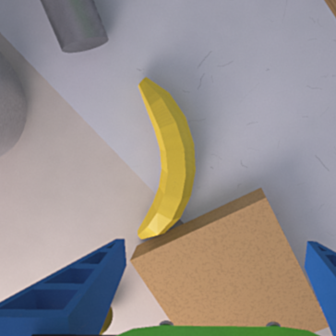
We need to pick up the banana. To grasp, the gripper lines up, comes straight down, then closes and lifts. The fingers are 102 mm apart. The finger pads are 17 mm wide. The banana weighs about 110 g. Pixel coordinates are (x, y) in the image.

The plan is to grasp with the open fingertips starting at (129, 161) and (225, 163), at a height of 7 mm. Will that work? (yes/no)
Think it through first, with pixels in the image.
Way in: clear.
The fingers overlap it by 24 mm from their tips.
Width at the pads: 36 mm
Once gripped, the pads press on it head-on.
Weight: about 110 g
Center of mass: (169, 168), 10 mm horizontally from the middle of where it's gripped
The pads can hold that.
Answer: yes
